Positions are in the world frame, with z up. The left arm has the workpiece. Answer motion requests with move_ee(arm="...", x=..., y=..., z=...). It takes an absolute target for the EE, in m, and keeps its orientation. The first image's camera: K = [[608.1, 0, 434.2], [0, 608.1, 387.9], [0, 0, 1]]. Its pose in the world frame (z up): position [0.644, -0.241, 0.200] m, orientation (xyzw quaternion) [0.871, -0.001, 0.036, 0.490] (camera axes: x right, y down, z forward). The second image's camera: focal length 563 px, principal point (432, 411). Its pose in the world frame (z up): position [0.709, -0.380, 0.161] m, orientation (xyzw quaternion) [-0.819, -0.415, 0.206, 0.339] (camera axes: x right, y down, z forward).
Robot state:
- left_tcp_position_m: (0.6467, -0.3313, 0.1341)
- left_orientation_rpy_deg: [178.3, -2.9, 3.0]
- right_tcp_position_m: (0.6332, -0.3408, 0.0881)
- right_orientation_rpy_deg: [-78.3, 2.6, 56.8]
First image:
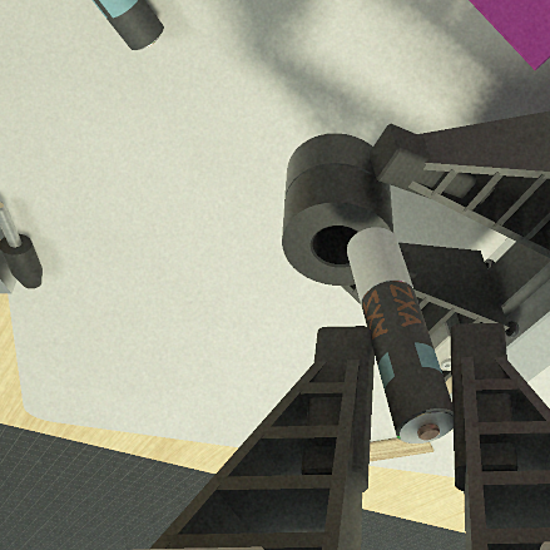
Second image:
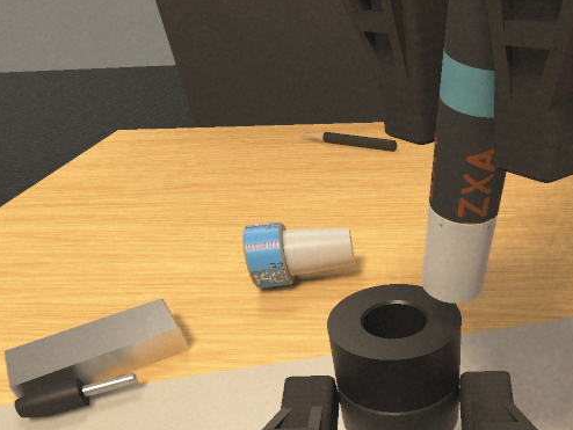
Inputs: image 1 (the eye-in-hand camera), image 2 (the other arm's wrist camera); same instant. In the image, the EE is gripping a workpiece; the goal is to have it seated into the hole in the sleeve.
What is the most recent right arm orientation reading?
[-78.3, 2.6, 56.8]
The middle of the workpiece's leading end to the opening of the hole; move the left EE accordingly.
move_ee(arm="left", x=0.6391, y=-0.3390, z=0.1266)
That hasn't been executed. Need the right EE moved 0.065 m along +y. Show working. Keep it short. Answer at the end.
Now at (0.6332, -0.3408, 0.0881)
Move by (0.0000, 0.0650, 0.0000)
x: 0.6332 + 0.0000 = 0.6332
y: -0.3408 + 0.0650 = -0.2758
z: 0.0881 + 0.0000 = 0.0881
Answer: move_ee(arm="right", x=0.6332, y=-0.2758, z=0.0881)
